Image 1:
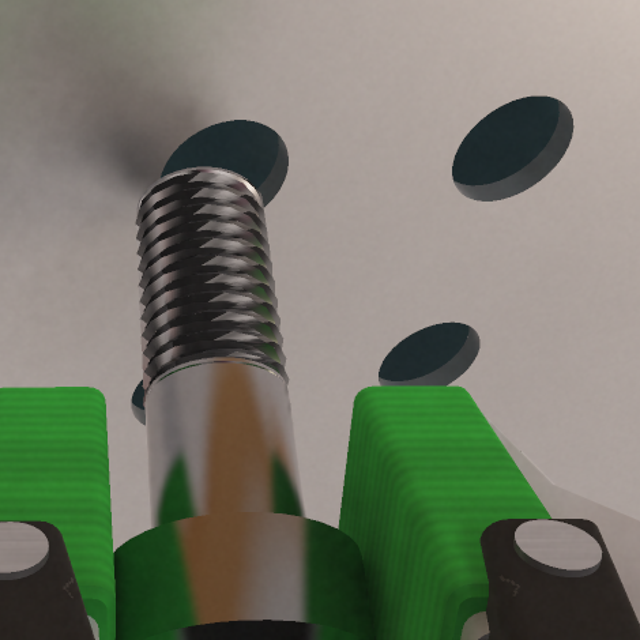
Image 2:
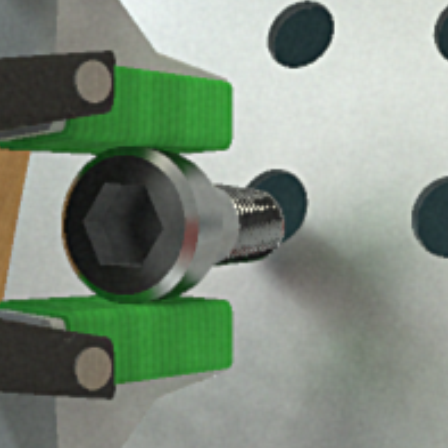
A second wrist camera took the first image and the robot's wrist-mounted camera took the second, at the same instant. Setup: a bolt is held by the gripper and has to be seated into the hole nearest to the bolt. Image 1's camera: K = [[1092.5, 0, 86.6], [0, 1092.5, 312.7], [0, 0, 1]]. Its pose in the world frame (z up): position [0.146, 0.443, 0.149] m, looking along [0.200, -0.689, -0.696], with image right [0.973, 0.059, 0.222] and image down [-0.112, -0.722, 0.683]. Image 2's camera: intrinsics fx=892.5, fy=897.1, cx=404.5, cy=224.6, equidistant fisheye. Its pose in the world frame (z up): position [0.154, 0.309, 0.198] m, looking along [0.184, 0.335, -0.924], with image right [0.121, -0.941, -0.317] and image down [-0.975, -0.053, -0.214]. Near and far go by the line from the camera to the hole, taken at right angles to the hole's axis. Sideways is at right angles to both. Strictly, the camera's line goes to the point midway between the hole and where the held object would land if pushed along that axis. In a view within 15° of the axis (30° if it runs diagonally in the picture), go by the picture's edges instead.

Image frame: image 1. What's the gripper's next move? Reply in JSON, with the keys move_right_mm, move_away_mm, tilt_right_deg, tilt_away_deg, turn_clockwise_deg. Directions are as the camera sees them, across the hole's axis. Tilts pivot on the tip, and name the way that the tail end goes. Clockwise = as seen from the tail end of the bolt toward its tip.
{"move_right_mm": 3.4, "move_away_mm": 2.5, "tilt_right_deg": 15, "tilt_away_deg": -3, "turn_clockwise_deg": 0}
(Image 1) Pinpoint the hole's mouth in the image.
(224, 177)
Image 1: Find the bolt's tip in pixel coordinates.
(198, 208)
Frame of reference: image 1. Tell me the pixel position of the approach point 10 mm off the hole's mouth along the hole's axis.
(258, 243)
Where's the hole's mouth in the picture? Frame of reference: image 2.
(272, 206)
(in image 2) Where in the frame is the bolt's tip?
(251, 225)
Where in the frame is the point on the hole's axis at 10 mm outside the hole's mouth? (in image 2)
(243, 192)
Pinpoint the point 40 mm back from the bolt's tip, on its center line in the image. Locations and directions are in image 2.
(138, 225)
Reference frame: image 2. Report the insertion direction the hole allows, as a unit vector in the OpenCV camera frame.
[0.32, 0.21, 0.92]
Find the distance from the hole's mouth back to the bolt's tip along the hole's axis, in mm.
5 mm
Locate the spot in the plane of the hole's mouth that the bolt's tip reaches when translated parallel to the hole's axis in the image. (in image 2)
(265, 231)
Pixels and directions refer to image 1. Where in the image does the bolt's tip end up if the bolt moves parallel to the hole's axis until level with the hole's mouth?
(183, 176)
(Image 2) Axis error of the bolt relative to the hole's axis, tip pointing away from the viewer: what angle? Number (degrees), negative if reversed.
12.9
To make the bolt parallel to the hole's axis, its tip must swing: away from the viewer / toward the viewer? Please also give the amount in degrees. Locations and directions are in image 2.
toward, 12.9°
